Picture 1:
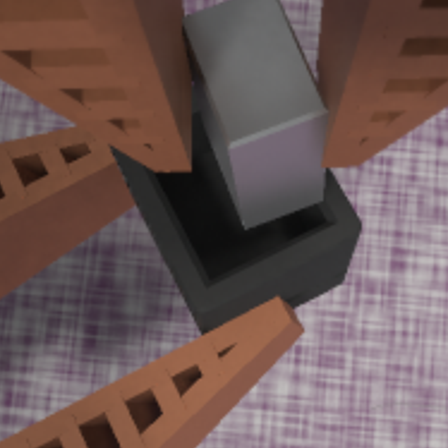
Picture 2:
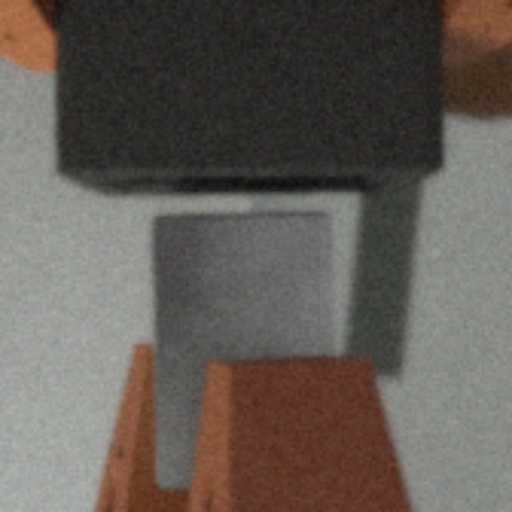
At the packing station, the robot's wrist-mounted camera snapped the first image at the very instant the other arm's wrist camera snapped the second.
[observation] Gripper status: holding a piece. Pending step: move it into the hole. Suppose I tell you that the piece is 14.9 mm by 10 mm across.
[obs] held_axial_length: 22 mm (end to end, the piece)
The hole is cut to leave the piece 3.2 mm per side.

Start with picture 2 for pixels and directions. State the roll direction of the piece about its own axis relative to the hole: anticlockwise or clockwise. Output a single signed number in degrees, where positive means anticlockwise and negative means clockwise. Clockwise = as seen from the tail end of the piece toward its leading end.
-6.9
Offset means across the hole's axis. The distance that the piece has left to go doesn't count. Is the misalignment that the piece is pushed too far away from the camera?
Yes
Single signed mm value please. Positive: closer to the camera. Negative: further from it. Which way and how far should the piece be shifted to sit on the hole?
4
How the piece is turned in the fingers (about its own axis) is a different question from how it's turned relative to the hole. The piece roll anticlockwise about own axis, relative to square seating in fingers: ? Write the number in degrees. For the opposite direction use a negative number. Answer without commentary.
+19.2
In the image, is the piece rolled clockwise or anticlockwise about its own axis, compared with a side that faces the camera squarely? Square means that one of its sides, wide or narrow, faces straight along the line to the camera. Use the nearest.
clockwise
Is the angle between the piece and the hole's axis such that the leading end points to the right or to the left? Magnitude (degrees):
left, 0.9°
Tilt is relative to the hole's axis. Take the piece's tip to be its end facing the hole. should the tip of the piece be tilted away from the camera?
no
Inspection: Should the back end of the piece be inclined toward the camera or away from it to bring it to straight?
The back end should be inclined 2.0° away from the camera.
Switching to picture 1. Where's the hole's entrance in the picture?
(230, 177)
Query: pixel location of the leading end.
(262, 163)
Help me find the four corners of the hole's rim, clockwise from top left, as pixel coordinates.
(135, 136), (249, 83), (328, 219), (209, 278)
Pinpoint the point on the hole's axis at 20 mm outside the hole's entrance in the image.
(220, 95)
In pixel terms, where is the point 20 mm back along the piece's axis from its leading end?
(252, 75)
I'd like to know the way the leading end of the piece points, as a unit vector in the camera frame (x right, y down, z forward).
[0.07, 0.25, 0.96]
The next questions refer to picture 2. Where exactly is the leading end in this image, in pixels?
(236, 217)
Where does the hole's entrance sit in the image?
(249, 186)
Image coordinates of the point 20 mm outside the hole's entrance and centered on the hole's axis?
(252, 425)
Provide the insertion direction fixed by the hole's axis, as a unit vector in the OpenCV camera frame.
[-0.01, -1.00, 0.01]
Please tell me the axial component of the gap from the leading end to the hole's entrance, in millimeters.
2 mm
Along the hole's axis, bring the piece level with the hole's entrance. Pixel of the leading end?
(235, 189)
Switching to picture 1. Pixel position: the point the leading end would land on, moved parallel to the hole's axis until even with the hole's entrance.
(262, 171)
